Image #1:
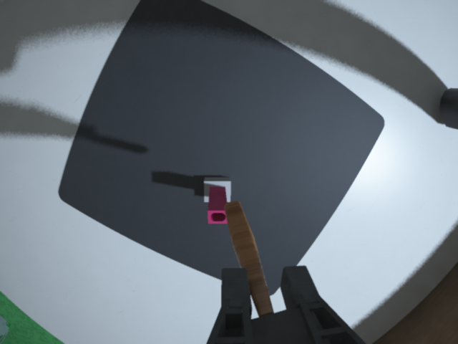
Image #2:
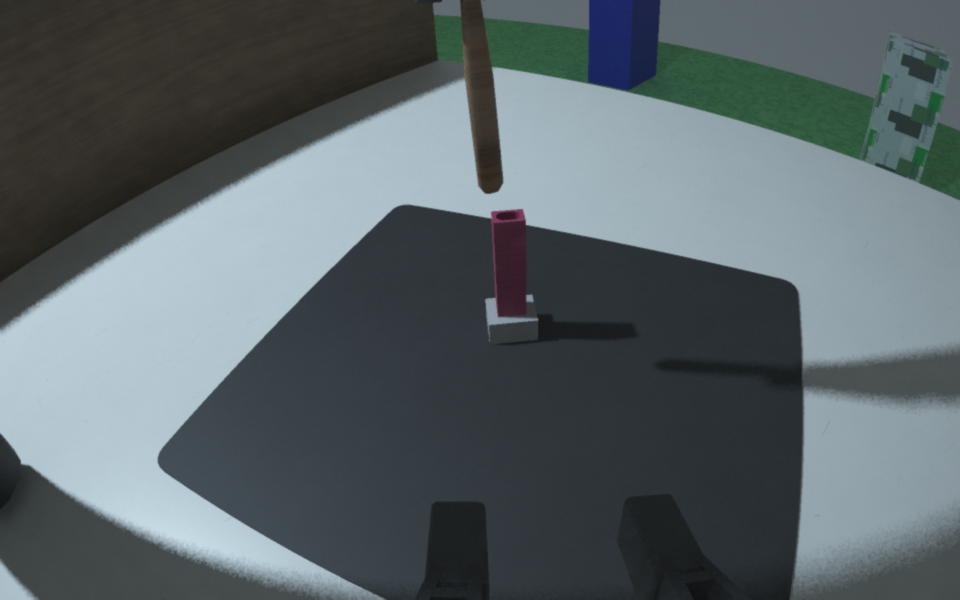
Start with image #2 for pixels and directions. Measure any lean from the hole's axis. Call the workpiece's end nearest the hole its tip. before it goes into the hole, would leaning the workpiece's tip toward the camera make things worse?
no
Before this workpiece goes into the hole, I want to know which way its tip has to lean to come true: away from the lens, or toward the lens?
Toward the lens
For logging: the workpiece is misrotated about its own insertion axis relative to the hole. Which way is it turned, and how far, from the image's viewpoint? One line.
counterclockwise 14 degrees
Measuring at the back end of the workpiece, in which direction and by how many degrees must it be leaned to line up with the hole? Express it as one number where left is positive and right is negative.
-3°
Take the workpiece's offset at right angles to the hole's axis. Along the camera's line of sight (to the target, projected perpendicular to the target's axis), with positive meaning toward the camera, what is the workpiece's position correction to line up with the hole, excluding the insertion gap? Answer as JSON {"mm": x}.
{"mm": -24.4}
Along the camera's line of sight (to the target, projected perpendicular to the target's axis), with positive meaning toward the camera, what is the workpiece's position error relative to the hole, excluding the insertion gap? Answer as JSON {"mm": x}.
{"mm": 24.4}
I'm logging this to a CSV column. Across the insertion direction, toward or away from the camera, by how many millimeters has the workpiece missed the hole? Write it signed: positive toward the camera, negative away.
24.4
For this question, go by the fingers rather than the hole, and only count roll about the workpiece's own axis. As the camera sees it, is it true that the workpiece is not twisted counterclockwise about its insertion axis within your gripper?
No
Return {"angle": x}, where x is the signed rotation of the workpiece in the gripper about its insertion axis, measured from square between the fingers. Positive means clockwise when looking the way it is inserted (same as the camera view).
{"angle": -14}
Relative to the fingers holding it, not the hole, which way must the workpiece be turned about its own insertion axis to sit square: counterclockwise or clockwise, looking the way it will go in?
Clockwise
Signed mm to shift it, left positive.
-7.7 mm
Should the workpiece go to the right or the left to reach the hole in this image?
The right
